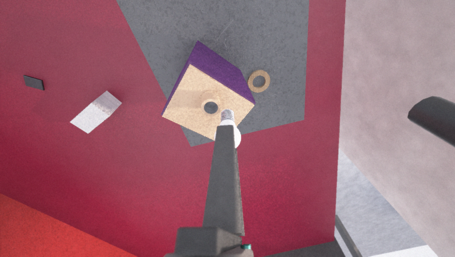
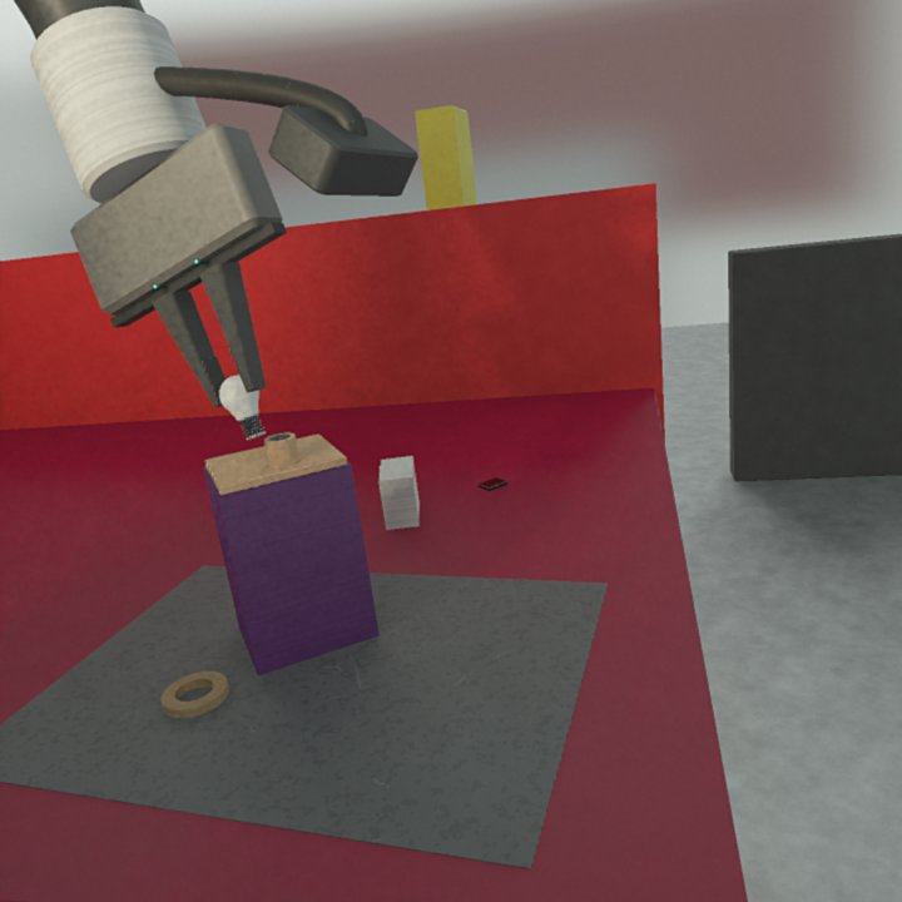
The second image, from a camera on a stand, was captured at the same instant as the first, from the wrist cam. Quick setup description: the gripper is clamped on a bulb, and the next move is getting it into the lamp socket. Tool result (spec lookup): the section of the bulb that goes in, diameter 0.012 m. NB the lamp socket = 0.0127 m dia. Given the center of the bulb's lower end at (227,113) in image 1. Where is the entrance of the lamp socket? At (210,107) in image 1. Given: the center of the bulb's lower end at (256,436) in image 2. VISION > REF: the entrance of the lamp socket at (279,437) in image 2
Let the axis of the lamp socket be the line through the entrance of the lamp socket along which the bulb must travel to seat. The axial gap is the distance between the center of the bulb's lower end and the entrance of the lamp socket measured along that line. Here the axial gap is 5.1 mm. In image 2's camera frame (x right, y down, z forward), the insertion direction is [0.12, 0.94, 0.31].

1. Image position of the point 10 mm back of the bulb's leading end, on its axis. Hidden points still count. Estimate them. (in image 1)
(227,122)

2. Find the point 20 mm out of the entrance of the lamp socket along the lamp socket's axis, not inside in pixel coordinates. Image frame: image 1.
(210,119)

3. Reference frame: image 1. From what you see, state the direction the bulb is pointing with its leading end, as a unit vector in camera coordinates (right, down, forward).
[0.00, -0.83, 0.56]

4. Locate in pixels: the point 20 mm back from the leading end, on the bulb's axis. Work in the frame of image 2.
(242,403)

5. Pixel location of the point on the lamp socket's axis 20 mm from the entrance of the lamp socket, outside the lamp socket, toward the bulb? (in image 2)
(273,404)

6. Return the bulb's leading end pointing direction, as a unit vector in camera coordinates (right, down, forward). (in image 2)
[0.36, 0.93, 0.05]

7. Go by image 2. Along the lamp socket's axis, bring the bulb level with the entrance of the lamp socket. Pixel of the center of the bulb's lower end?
(257,445)

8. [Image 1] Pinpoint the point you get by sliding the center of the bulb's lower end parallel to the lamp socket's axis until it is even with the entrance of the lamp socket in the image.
(227,110)

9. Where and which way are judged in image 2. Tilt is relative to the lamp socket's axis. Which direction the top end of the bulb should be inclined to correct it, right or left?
It should be inclined to the right.

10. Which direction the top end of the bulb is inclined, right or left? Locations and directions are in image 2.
It is inclined to the left.

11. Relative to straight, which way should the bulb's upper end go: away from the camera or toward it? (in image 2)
Its upper end should go toward the camera.

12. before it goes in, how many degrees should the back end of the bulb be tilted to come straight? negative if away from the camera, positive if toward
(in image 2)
+18°

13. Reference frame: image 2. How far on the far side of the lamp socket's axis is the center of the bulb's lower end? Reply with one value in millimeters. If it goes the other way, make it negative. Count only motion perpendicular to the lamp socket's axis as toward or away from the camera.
-7.8

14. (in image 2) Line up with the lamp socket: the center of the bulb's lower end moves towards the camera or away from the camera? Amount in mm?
7.8 mm away

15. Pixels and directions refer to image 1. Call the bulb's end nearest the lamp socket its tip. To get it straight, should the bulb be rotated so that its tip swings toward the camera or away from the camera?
Away from the camera

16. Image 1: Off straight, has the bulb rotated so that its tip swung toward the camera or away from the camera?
Toward the camera
